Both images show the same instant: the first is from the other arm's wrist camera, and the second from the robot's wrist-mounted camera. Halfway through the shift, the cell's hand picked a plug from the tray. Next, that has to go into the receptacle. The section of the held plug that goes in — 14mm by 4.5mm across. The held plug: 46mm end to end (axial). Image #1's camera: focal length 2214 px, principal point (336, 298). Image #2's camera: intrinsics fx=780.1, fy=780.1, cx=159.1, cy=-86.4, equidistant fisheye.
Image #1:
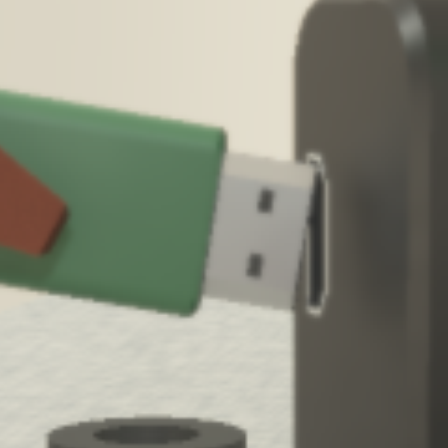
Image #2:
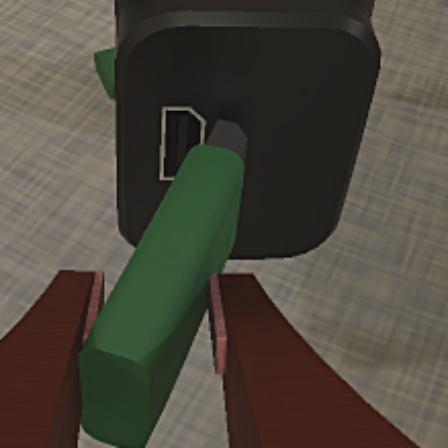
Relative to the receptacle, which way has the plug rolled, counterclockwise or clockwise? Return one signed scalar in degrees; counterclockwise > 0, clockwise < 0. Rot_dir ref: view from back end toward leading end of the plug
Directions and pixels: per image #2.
+1
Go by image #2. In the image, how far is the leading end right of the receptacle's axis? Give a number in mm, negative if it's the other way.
+6.9
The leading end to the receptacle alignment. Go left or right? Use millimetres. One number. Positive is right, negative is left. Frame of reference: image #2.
-6.9
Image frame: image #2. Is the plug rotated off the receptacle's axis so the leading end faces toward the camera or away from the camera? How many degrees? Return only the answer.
away, 12°
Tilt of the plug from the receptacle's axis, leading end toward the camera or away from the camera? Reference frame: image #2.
away
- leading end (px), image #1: (306, 239)
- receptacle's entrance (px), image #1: (317, 235)
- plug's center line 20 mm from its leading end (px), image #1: (98, 203)
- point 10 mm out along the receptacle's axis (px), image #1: (218, 238)
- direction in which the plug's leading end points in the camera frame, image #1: [0.99, 0.17, 0.00]
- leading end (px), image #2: (229, 160)
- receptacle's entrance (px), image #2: (182, 145)
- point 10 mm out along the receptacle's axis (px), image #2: (182, 195)
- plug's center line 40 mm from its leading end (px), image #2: (133, 362)
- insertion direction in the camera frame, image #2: [0.01, -0.49, 0.87]
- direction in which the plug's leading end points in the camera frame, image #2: [0.33, -0.30, 0.90]
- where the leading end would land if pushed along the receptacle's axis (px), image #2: (228, 144)
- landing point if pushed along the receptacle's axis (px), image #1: (338, 238)
